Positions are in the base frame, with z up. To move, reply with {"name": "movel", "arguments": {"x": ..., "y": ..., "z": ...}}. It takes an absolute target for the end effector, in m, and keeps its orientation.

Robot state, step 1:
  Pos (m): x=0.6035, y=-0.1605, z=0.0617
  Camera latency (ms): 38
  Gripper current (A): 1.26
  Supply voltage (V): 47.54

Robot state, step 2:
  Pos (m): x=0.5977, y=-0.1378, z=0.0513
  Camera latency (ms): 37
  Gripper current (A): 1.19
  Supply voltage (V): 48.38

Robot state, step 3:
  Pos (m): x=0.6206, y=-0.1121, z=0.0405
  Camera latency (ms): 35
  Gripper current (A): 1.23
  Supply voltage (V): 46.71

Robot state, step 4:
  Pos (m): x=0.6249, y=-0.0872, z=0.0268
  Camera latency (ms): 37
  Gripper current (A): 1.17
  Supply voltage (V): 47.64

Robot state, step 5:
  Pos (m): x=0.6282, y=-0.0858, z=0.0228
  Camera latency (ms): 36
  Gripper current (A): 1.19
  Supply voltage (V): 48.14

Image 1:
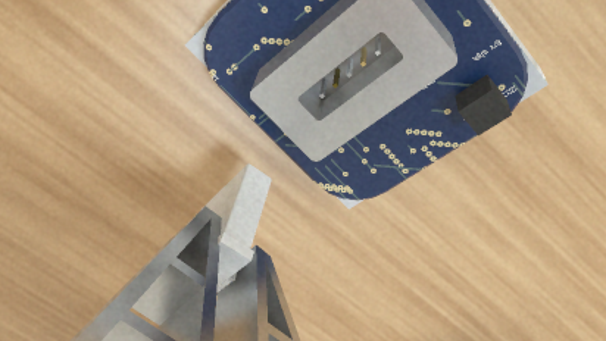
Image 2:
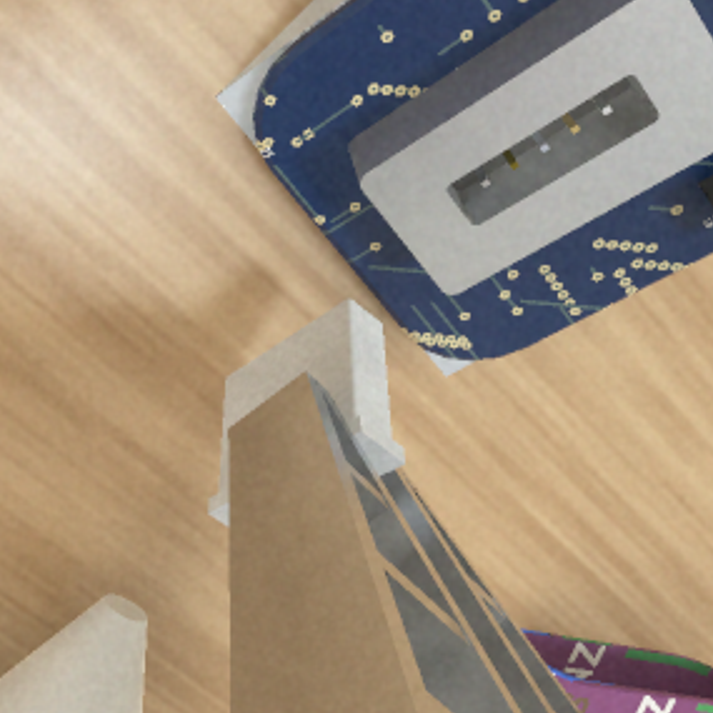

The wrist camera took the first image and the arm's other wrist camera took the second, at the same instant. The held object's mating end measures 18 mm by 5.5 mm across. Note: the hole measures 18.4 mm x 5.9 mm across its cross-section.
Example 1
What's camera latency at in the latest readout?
36 ms
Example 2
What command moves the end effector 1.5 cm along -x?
{"name": "movel", "arguments": {"x": 0.6132, "y": -0.0858, "z": 0.0228}}
